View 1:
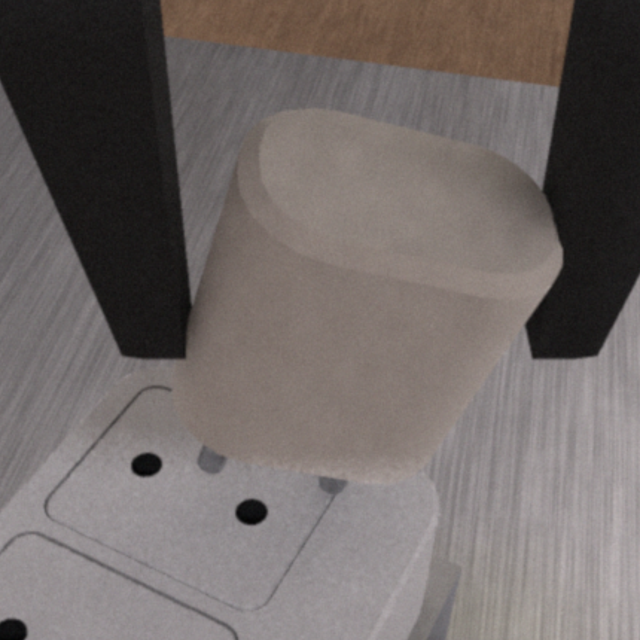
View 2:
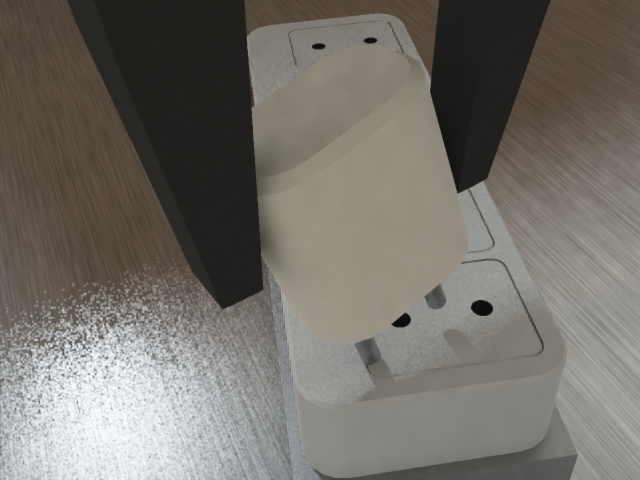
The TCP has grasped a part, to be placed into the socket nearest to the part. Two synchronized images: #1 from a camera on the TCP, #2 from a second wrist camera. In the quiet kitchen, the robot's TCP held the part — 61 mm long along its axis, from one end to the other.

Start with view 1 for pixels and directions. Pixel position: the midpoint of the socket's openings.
(198, 488)
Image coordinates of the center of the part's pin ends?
(271, 473)
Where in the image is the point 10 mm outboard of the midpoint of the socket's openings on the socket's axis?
(194, 446)
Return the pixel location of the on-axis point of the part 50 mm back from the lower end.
(377, 257)
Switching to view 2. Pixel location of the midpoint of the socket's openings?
(441, 313)
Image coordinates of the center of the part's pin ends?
(404, 329)
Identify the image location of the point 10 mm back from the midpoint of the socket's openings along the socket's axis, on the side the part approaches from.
(443, 282)
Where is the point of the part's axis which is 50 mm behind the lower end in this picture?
(334, 158)
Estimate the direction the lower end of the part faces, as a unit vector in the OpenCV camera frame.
[0.32, 0.67, 0.67]
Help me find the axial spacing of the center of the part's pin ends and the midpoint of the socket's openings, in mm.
3 mm
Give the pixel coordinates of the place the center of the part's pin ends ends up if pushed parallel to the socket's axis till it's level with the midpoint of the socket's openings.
(404, 338)
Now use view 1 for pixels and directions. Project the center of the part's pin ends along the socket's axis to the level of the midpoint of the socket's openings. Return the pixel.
(271, 485)
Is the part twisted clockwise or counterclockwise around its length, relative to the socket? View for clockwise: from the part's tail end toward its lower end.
counterclockwise
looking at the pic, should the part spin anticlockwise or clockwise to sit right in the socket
clockwise
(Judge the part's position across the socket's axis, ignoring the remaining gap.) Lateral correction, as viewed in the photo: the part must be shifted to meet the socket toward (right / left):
Left
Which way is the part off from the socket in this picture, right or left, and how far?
Right, 11 mm
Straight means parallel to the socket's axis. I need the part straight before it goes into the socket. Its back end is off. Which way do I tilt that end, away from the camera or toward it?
Away from the camera.
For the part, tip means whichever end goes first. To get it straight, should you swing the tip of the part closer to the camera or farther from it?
closer
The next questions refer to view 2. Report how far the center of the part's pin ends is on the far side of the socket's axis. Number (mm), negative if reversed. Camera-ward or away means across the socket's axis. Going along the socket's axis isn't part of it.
-8
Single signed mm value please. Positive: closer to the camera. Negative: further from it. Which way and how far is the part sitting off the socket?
8
